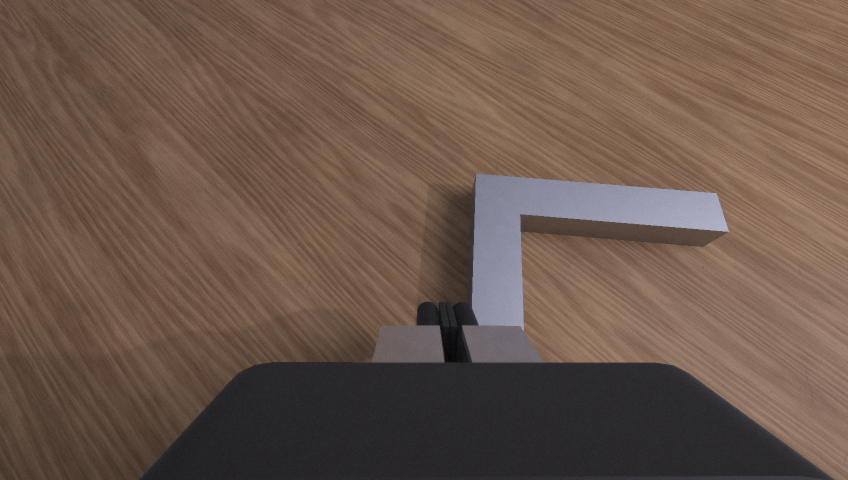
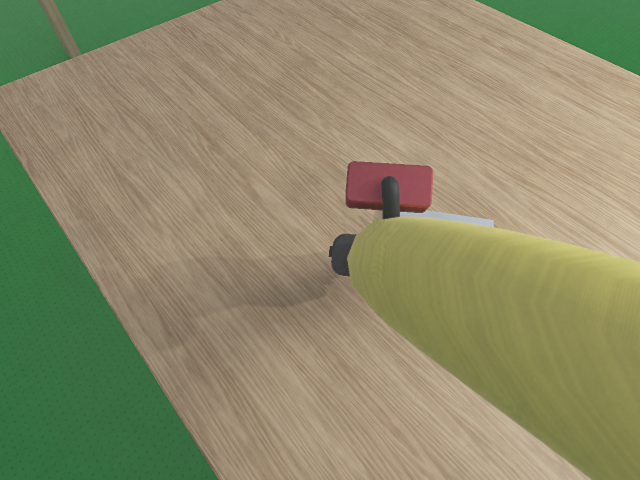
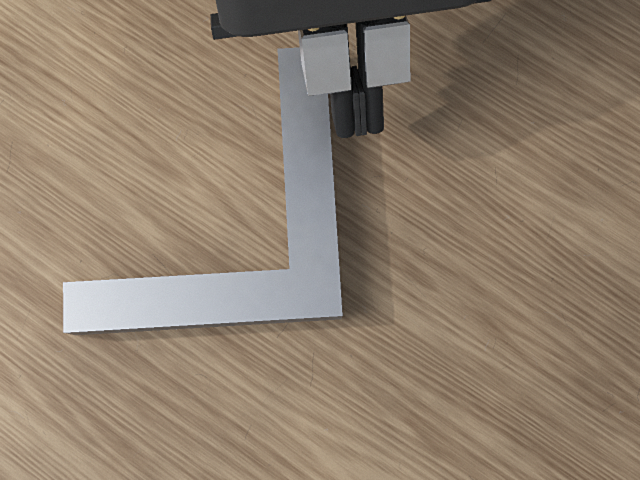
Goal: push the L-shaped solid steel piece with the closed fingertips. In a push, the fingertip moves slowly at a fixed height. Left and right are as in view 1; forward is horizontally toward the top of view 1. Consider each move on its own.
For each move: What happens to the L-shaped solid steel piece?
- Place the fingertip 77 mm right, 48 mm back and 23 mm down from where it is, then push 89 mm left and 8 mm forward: It slides, and turns clockwise by about 25° (seen from above).
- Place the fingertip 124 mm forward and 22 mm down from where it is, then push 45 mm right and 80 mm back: It slides, and turns counterclockwise by about 15° (seen from above).
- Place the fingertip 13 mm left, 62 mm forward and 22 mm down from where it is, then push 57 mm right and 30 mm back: It slides, and turns counterclockwise by about 10° (seen from above).
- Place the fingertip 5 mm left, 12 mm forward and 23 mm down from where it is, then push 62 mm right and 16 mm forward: It slides, and turns counterclockwise by about 15° (seen from above).
